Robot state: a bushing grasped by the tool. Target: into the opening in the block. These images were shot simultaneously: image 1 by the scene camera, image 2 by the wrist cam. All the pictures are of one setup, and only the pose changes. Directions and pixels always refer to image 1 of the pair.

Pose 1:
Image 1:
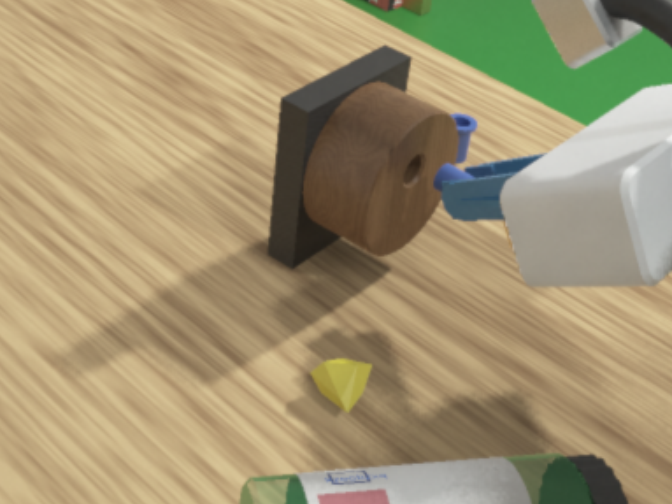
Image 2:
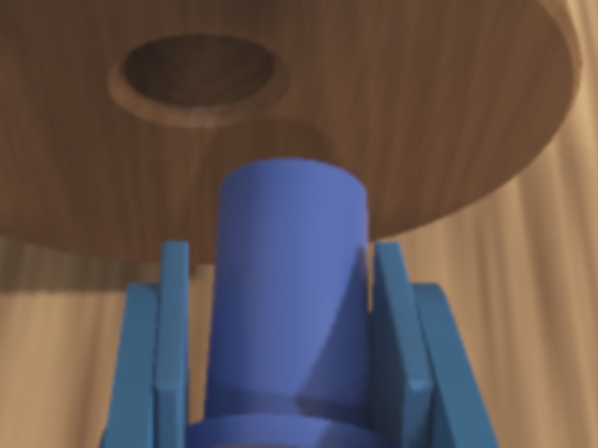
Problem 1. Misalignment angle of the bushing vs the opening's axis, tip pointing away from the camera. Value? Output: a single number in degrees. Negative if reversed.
+5.8
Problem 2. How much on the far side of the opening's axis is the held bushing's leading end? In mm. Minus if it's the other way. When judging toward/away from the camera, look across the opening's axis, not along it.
+8.1
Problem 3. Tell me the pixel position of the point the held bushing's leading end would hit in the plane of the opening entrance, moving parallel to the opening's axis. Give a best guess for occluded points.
x=424, y=167
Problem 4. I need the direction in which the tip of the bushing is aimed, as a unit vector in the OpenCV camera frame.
[-0.69, -0.46, 0.55]
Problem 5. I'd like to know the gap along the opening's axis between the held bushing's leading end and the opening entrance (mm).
10.9 mm

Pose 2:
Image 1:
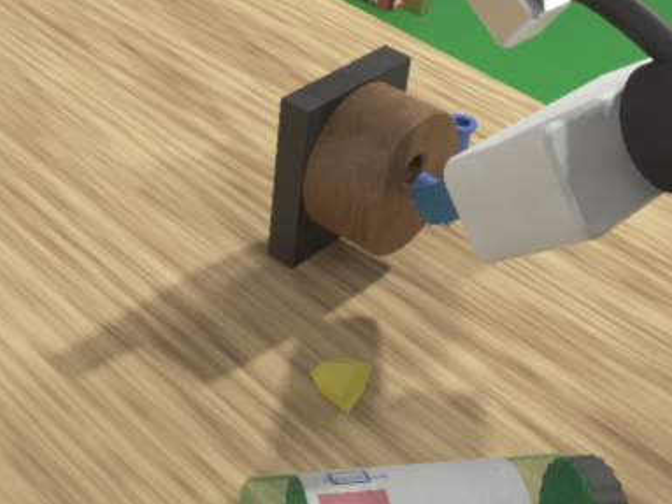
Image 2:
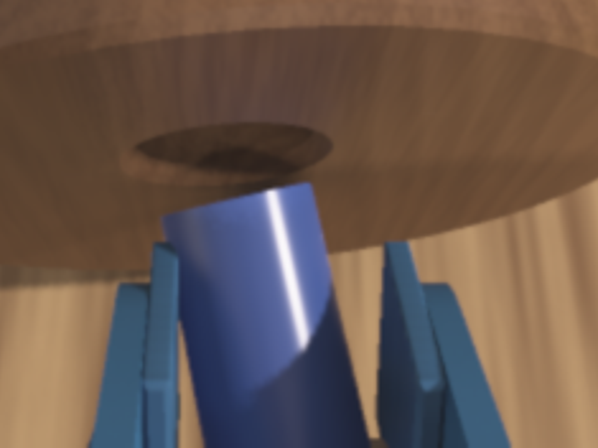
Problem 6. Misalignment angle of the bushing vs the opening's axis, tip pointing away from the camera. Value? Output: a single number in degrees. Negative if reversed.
-14.0
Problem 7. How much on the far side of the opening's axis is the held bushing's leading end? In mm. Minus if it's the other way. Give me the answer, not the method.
+4.8
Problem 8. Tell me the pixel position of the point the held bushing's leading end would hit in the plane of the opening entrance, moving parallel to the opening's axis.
x=413, y=182
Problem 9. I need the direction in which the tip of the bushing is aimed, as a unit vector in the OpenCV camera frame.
[-0.81, -0.54, 0.23]
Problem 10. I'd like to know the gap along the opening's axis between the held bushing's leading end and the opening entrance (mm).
1.9 mm

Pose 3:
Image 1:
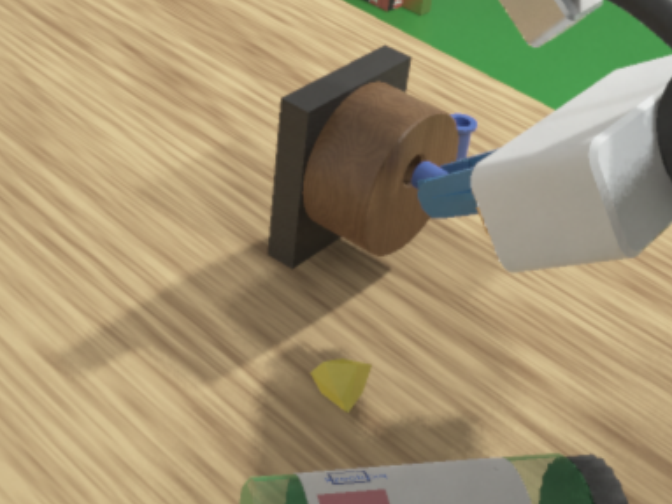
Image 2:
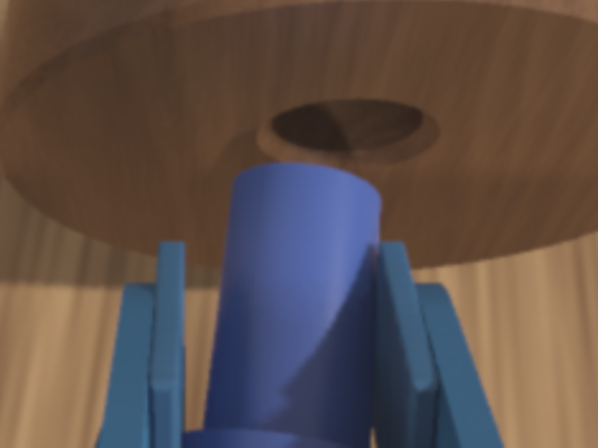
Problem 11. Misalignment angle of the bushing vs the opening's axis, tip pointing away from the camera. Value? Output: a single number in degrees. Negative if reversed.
+7.2
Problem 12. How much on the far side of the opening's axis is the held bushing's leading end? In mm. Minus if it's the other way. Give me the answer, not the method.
-5.9
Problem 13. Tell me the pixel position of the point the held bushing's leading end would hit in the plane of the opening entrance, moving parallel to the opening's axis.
x=409, y=168
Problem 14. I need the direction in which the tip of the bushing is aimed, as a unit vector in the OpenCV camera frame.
[-0.67, -0.48, 0.57]
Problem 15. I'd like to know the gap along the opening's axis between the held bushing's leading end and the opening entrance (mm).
6.9 mm

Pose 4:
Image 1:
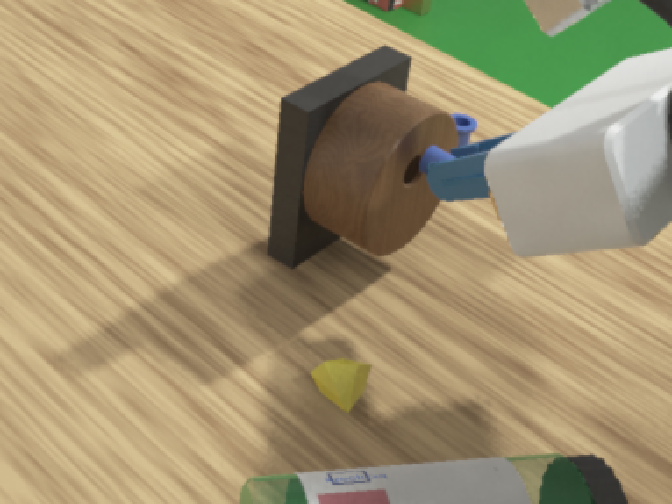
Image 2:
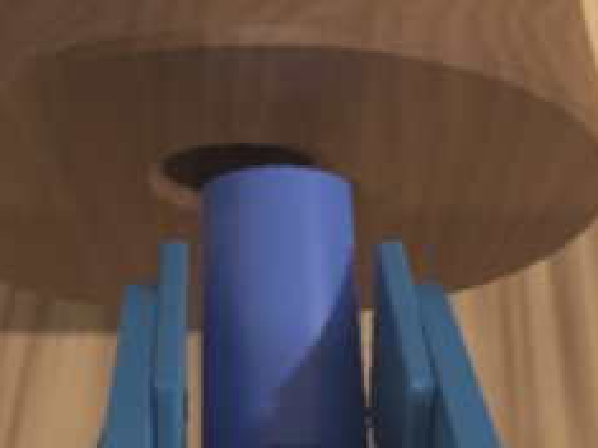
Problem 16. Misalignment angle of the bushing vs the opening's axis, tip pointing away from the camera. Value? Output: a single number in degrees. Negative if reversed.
-2.1
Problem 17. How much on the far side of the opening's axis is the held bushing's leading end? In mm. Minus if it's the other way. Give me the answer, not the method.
-1.6
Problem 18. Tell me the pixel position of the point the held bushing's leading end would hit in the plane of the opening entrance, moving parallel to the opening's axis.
x=420, y=155
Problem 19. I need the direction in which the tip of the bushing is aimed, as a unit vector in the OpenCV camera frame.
[-0.76, -0.49, 0.43]
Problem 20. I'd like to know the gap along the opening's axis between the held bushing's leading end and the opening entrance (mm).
4.1 mm
